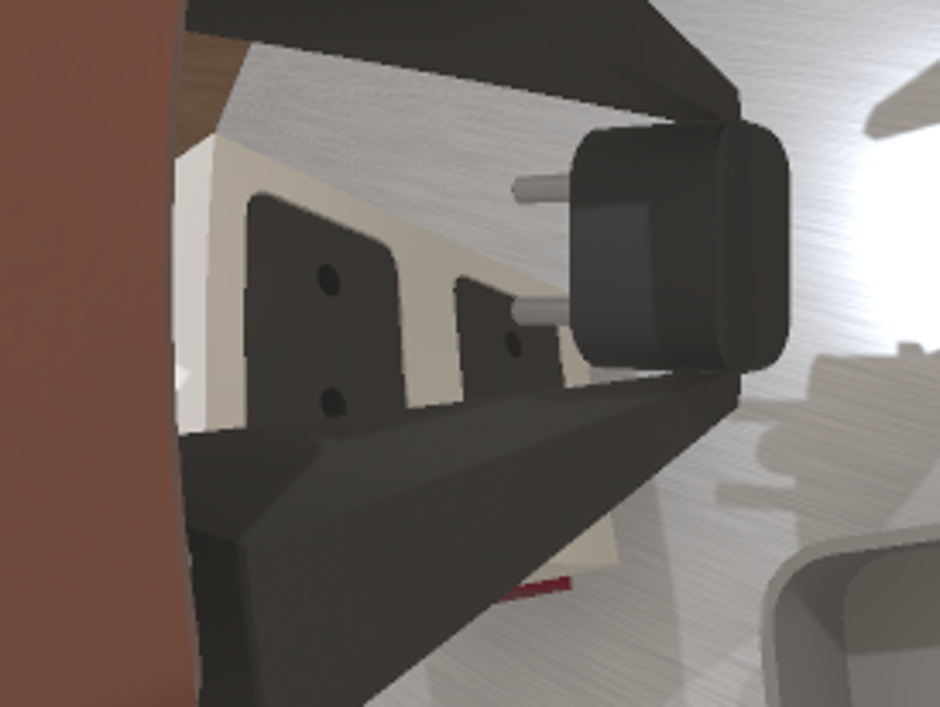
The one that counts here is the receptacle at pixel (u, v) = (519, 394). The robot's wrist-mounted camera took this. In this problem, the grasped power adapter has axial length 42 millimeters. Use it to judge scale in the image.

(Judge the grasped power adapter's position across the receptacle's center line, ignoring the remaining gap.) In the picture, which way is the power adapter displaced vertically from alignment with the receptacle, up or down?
Up
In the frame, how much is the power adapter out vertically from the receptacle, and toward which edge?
22.8 mm, toward the top edge
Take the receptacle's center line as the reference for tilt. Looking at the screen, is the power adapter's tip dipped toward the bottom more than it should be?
No
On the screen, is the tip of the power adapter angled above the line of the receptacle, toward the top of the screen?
Yes
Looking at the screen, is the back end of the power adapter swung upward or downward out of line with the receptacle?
downward
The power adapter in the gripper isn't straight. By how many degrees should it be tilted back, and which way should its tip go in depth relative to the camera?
6°, tip toward the camera
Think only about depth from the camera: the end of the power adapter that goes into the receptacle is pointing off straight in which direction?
Away from the camera
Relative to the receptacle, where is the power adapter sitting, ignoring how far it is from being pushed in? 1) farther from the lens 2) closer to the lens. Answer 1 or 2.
2
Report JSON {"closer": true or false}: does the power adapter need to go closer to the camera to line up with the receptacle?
{"closer": false}
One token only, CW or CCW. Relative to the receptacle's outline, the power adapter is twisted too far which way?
CCW
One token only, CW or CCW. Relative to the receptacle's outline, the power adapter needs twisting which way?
CW
